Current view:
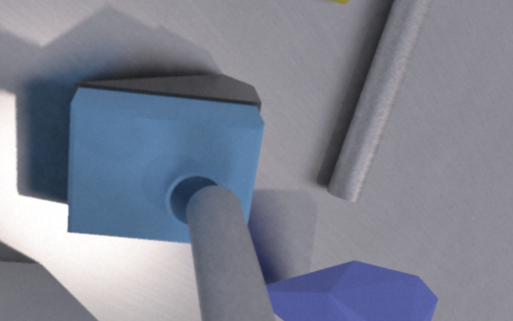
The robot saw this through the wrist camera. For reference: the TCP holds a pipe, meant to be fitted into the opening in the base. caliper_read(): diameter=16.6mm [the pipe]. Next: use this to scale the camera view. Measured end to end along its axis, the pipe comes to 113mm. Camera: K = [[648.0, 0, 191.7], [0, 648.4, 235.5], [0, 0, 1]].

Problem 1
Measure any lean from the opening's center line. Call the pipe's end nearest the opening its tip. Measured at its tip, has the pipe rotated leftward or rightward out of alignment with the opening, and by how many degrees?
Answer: Leftward, 2°
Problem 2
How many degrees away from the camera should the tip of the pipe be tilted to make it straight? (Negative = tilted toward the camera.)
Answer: 4°
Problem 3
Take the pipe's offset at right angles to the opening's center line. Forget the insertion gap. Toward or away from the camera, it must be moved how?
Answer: Away from the camera
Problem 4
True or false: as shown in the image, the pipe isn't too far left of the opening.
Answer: True
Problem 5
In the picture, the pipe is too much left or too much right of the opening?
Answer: Too much right
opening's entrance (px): (196, 201)
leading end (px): (213, 210)
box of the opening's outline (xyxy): [169, 176, 224, 226]
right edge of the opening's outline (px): (223, 198)
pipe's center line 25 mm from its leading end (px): (223, 254)
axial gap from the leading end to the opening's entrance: 12 mm
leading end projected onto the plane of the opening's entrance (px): (211, 195)
